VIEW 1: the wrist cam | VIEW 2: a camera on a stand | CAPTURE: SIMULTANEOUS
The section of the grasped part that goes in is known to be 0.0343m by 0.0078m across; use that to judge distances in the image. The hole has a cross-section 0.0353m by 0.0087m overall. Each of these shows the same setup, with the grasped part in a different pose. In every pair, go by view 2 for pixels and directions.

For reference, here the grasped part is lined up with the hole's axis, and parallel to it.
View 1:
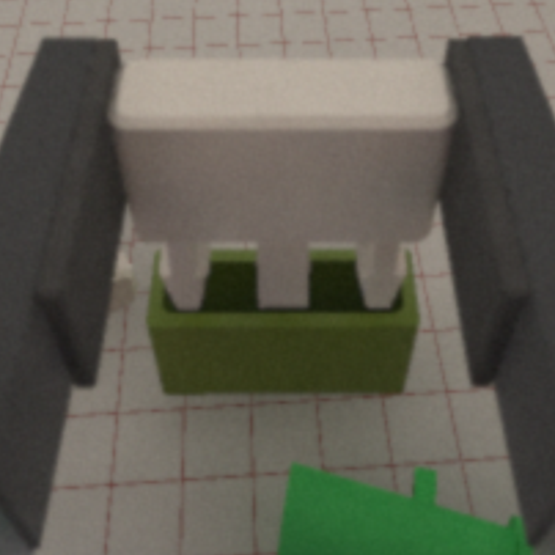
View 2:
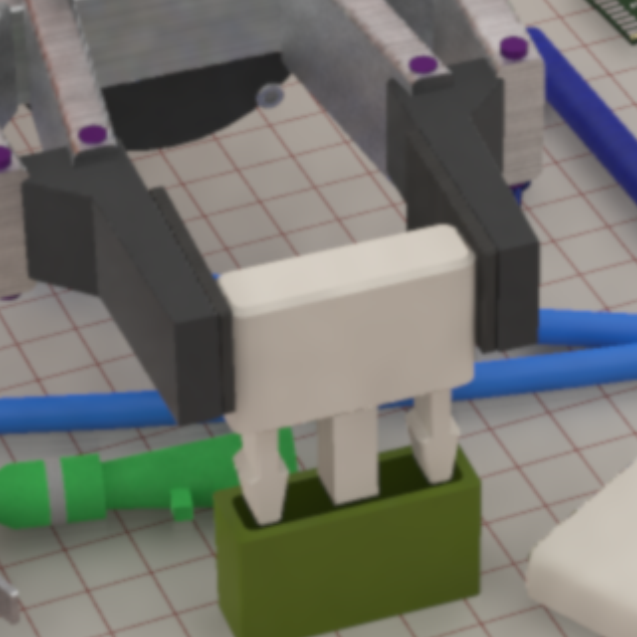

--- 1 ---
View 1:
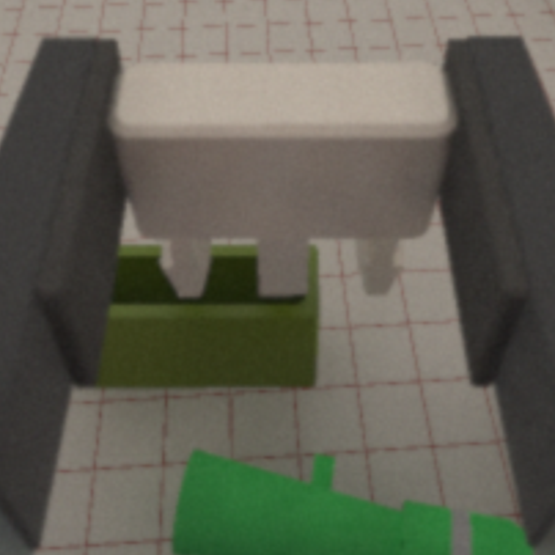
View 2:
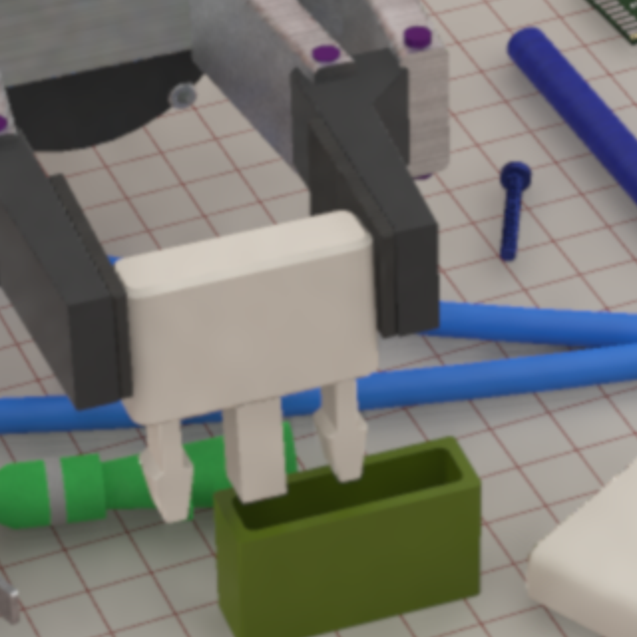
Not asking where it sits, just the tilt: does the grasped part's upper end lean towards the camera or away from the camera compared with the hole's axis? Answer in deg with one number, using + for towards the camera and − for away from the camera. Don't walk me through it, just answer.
-5

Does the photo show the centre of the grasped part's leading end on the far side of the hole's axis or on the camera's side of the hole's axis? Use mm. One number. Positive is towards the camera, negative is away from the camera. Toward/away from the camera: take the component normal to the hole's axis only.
3.4

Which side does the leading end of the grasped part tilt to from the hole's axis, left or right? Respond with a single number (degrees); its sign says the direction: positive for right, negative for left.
2

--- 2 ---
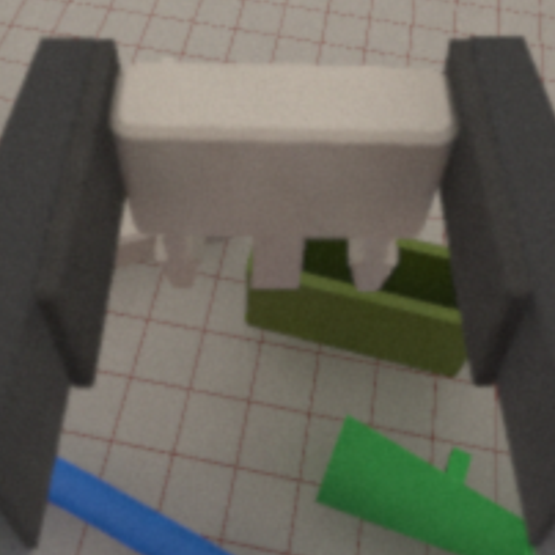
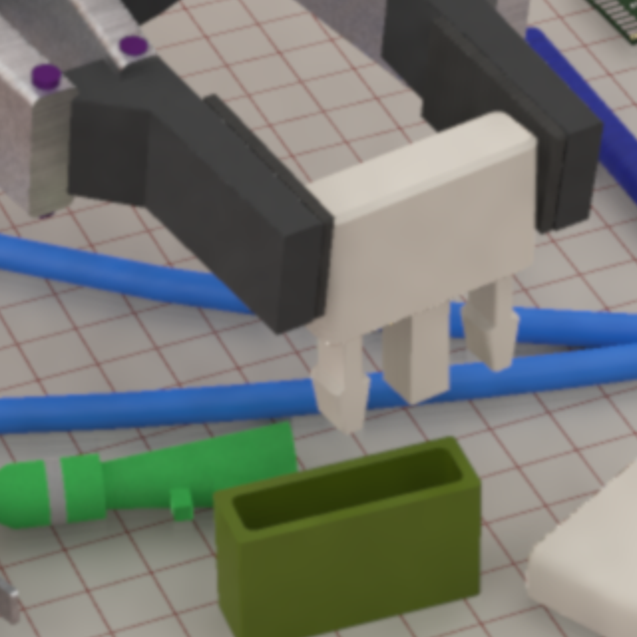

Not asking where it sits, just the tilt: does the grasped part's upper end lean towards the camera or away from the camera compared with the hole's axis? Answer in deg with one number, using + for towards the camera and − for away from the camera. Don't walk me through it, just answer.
0

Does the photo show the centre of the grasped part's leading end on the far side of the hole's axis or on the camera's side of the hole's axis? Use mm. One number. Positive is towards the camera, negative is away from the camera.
-13.0

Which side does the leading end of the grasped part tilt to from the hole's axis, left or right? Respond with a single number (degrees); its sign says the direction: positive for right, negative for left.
0

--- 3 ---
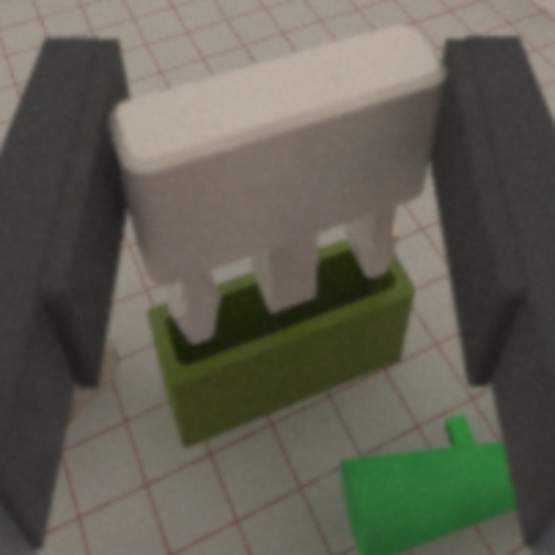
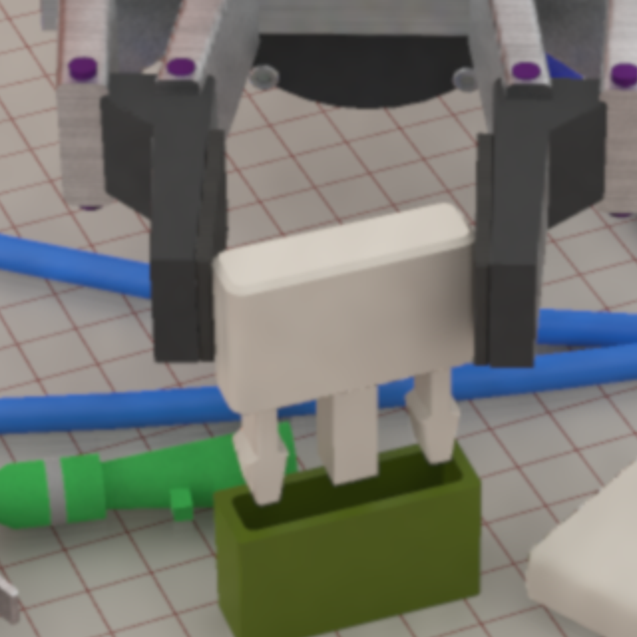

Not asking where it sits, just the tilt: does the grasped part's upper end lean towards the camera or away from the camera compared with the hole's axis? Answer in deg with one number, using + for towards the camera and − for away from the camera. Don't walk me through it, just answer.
0

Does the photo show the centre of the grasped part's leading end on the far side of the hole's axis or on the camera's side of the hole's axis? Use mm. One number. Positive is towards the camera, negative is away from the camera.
0.1

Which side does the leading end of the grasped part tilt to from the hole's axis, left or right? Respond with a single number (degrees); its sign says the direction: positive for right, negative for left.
0
